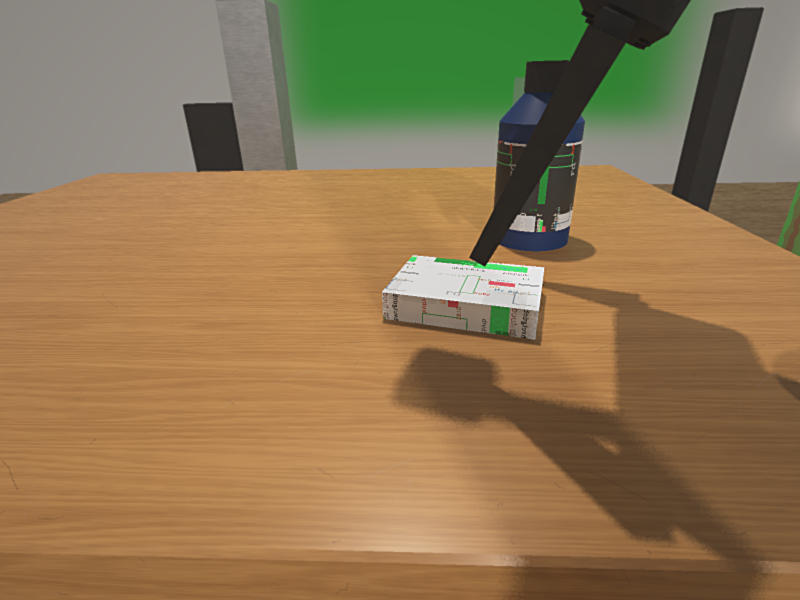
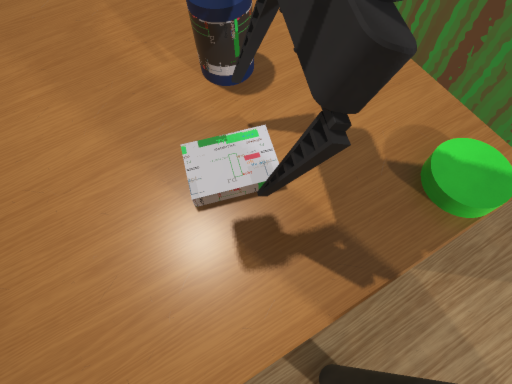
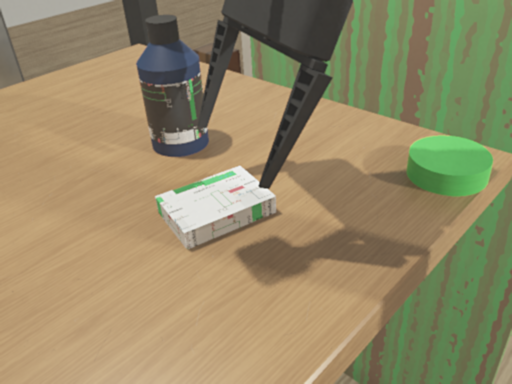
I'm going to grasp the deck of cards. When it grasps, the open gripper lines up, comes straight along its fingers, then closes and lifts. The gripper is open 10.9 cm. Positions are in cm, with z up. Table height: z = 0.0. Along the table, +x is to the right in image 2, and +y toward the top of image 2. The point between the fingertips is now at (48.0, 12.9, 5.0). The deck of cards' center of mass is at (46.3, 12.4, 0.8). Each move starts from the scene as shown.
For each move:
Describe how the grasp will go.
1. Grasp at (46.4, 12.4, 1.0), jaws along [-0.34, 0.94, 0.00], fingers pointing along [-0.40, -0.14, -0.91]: It's held firmly, and lifts cleanly.
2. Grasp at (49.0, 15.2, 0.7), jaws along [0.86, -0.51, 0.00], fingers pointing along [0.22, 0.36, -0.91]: It slips out as the fingers close.
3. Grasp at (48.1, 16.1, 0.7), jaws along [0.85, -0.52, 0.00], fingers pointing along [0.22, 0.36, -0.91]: It slips out as the fingers close.
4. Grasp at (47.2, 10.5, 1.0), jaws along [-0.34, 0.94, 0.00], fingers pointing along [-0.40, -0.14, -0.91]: It's held firmly, and lifts cleanly.
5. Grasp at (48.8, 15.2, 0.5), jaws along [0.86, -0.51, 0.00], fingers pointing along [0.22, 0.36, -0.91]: It slips out as the fingers close.
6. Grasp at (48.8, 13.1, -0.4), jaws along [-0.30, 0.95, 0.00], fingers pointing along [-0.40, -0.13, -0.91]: A finger hits the table on the way in.
